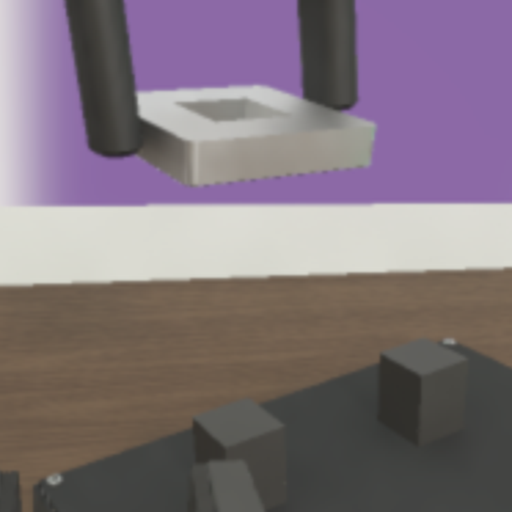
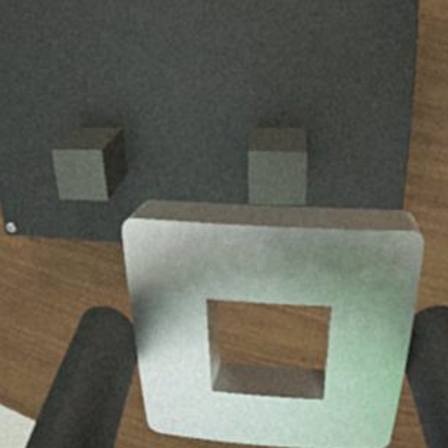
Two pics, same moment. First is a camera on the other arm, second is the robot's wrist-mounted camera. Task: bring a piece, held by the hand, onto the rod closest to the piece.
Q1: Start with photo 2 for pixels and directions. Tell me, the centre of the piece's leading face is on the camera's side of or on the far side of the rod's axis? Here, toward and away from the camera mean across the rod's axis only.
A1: camera's side
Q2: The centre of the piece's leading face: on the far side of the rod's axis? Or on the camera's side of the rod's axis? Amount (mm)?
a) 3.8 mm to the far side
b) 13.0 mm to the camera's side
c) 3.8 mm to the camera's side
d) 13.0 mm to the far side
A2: c
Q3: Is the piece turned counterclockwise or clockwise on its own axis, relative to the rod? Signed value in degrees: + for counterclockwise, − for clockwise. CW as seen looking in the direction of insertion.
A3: 0
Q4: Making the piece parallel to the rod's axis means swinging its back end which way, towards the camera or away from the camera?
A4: away
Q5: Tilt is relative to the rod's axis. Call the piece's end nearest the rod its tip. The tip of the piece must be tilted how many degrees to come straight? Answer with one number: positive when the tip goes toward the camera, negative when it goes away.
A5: +6°
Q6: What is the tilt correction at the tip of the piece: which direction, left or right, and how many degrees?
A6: Left, 5°
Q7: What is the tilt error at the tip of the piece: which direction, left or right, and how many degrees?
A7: Right, 5°
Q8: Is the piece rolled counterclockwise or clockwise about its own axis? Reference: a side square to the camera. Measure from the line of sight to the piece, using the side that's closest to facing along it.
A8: counterclockwise
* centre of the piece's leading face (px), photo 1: (229, 148)
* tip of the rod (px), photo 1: (237, 421)
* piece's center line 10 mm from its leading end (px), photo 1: (231, 114)
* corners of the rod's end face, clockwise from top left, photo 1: (191, 416), (248, 397), (284, 425), (225, 447)
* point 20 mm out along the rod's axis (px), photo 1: (234, 369)
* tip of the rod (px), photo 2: (277, 178)
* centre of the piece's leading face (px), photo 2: (273, 324)
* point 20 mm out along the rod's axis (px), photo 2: (276, 200)
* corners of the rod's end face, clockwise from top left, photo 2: (248, 151), (307, 151), (305, 204), (248, 204)
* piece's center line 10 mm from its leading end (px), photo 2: (268, 349)
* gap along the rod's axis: 94.7 mm
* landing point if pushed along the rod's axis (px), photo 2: (277, 169)
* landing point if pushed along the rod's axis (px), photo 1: (243, 426)
